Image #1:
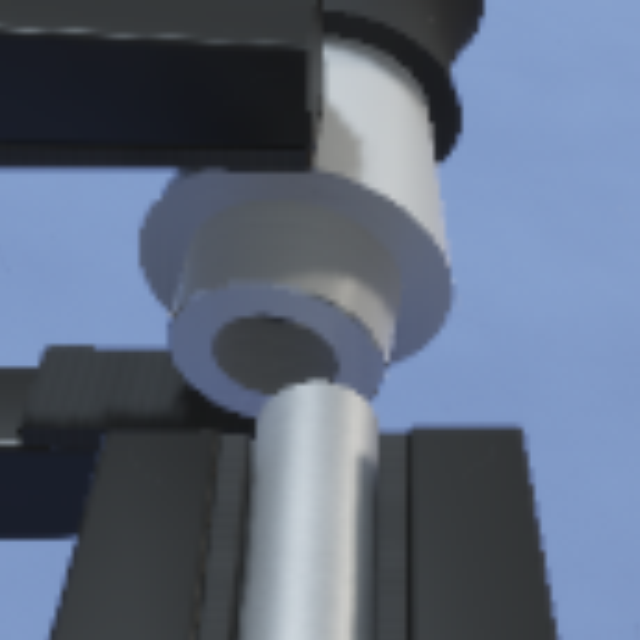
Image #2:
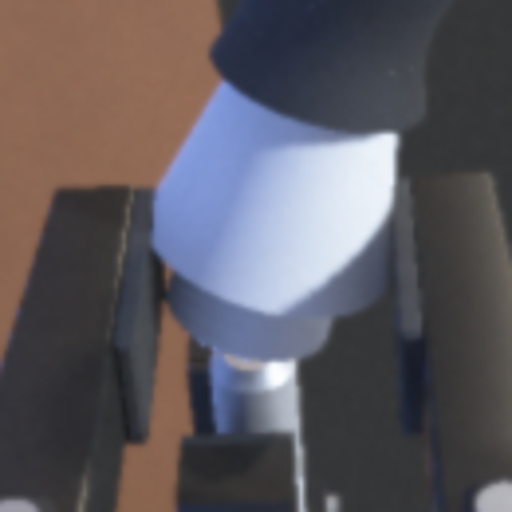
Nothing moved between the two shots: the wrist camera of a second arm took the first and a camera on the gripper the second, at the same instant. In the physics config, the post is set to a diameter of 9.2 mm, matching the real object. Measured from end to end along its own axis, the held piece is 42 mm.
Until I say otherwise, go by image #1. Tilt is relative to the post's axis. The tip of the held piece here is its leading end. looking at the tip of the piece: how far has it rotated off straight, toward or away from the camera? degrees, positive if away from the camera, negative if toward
+19°

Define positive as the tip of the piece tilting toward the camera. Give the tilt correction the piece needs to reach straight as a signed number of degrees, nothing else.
19

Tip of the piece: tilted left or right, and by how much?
Left by 7°

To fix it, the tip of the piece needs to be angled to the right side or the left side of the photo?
It needs to be angled to the right side.

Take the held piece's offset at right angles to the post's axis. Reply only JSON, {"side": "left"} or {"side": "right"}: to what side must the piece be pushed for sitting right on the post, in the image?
{"side": "right"}

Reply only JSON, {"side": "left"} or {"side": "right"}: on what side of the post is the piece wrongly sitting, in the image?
{"side": "left"}

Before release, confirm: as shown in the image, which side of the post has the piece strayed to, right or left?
Left
